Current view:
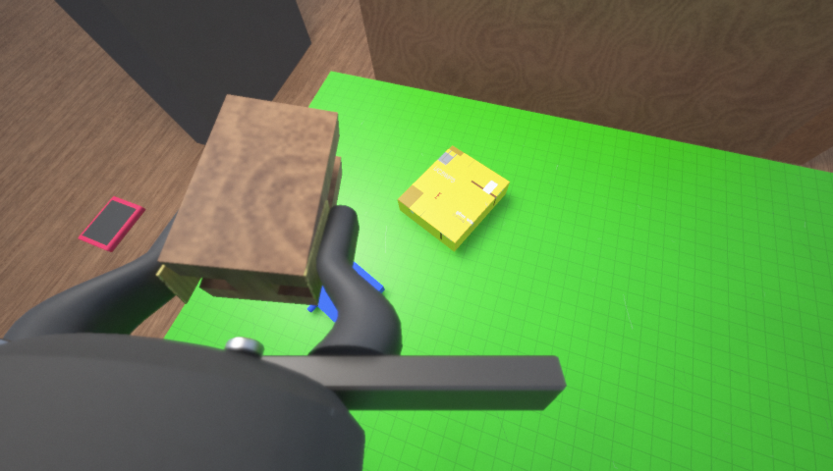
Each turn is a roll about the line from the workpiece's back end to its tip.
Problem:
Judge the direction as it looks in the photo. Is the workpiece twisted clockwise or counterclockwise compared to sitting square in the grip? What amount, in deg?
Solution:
Clockwise, 9°

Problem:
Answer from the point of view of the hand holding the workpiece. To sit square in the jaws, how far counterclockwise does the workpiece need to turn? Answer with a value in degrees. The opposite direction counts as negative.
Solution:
+9

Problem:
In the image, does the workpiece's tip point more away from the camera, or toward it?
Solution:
Away

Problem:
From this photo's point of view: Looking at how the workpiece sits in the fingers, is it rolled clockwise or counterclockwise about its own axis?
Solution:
Clockwise
